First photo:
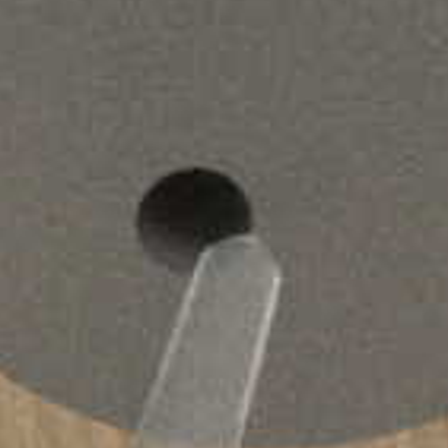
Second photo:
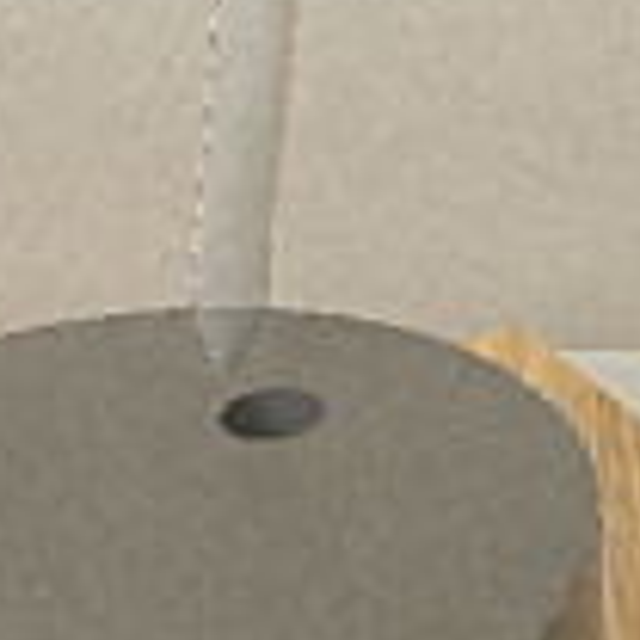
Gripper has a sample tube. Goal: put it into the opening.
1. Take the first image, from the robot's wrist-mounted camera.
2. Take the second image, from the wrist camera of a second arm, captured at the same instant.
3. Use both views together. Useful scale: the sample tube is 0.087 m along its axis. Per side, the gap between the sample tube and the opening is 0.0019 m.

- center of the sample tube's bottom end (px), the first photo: (248, 243)
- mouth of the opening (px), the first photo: (194, 222)
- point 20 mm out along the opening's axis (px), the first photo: (199, 296)
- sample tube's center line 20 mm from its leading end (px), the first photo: (220, 335)
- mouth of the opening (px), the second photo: (272, 413)
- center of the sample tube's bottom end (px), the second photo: (223, 366)
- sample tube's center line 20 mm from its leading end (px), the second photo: (238, 203)
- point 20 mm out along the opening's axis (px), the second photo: (254, 254)
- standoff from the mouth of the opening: 6 mm
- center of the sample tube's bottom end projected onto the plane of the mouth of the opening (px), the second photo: (229, 409)
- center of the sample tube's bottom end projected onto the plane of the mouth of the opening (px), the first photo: (245, 224)
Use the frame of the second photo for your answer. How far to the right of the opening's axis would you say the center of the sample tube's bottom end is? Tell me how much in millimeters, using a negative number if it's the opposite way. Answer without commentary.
-5
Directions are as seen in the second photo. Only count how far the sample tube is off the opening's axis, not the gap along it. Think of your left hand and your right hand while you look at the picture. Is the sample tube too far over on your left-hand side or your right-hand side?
It's too far over on the left-hand side.
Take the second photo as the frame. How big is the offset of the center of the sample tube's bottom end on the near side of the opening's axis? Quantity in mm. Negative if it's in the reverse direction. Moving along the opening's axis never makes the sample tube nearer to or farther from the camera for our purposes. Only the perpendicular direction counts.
-2
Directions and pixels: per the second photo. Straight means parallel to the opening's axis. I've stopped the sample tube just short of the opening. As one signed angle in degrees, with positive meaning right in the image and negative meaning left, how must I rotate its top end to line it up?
-11°
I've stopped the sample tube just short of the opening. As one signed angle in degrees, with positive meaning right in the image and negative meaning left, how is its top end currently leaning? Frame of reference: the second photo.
11°
